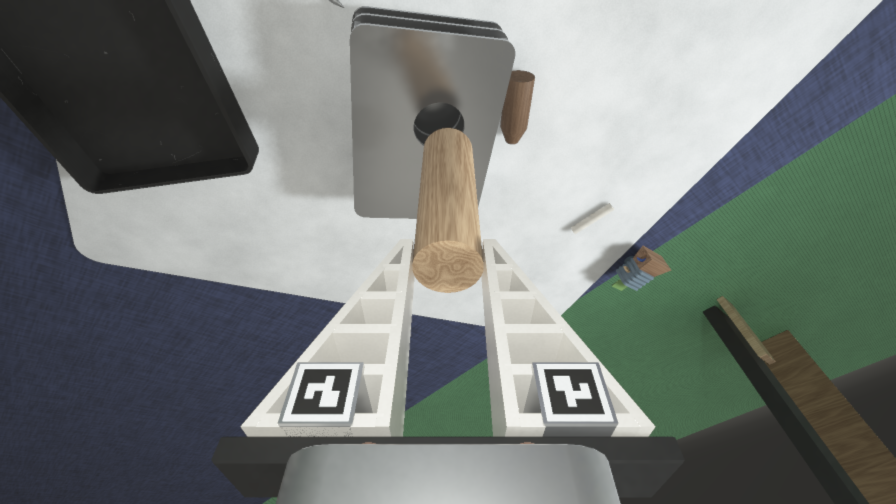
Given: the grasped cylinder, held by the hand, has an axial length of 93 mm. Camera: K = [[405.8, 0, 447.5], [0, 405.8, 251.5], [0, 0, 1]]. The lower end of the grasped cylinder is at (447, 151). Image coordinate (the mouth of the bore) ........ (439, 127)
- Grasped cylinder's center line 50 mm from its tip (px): (447, 203)
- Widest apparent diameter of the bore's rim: 51 px
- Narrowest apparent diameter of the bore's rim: 47 px
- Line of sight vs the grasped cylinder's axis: 27 degrees
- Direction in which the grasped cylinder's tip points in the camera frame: [0.00, -0.66, 0.75]
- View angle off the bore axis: 29 degrees
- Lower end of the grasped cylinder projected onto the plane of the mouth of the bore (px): (442, 128)
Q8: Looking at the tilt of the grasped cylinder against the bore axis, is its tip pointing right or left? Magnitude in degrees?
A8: Right, 6 degrees
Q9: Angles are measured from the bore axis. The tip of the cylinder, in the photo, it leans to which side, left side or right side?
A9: right
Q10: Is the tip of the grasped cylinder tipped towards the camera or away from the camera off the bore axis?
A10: Away
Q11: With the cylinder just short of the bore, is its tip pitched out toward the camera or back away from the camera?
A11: Back away from the camera
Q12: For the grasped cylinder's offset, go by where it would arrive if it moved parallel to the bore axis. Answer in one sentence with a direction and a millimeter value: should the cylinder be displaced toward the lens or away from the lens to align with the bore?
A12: It should be displaced 1.2 mm toward the lens.
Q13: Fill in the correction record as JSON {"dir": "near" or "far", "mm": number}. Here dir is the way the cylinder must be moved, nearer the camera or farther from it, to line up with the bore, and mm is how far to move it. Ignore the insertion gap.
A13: {"dir": "near", "mm": 1.2}
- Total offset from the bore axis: 2.2 mm
